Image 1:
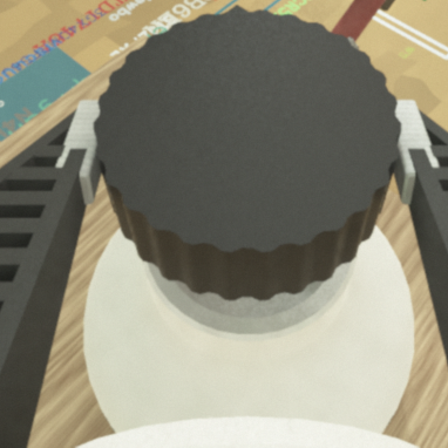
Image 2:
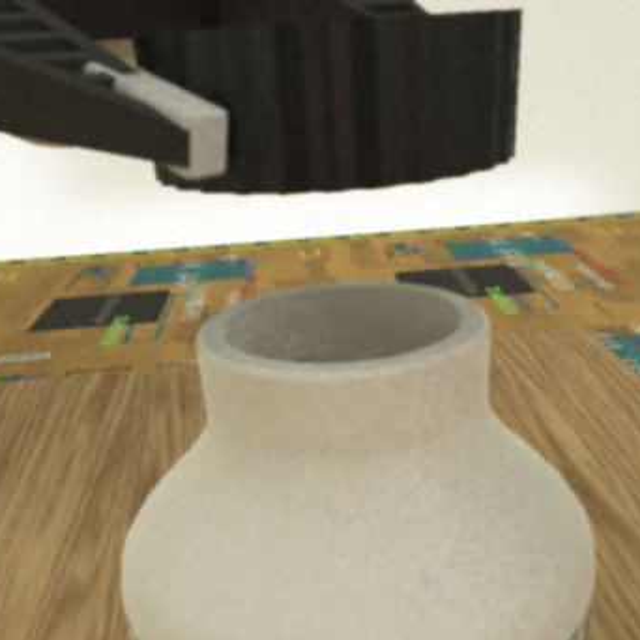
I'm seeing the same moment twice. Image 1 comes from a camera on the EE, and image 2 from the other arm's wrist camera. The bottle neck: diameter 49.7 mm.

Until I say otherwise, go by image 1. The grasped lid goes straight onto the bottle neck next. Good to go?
Yes. It's lined up and straight, so push it straight on.
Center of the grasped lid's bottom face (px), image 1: [247, 169]
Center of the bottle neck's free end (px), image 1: [249, 230]
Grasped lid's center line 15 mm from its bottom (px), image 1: [247, 123]
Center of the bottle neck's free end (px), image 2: [341, 320]
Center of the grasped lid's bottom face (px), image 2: [334, 163]
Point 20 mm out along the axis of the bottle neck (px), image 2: [334, 194]
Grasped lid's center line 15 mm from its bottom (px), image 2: [327, 49]
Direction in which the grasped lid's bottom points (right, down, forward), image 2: [0.06, 0.85, 0.52]
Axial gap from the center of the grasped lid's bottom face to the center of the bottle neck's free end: 24.5 mm
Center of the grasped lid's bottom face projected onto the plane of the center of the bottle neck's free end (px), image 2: [343, 319]
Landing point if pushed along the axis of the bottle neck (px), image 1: [247, 230]

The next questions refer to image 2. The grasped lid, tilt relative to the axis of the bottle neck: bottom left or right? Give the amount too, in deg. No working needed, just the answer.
0.0°
